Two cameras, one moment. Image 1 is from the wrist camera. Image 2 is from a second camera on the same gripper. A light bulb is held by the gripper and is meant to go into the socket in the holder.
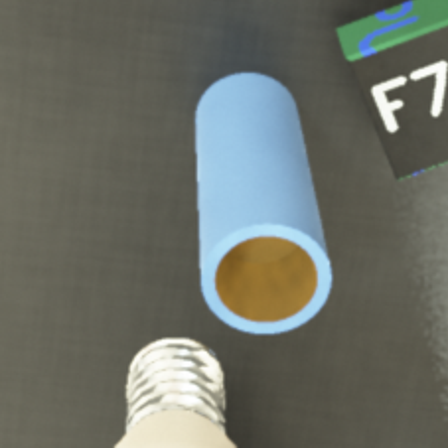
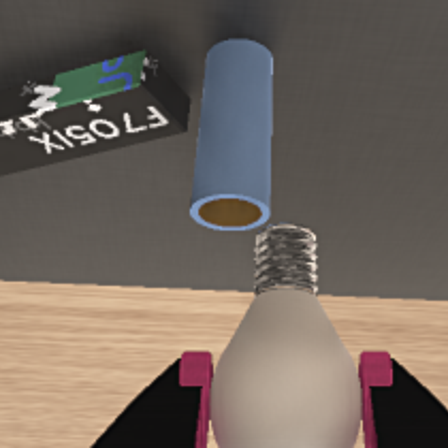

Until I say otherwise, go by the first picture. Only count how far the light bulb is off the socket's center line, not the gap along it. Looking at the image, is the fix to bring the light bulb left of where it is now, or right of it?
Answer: The fix is to bring it right.
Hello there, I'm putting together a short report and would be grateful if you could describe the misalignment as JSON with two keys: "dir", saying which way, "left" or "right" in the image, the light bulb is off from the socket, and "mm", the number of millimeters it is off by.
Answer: {"dir": "left", "mm": 12.2}
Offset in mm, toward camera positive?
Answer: -6.8 mm
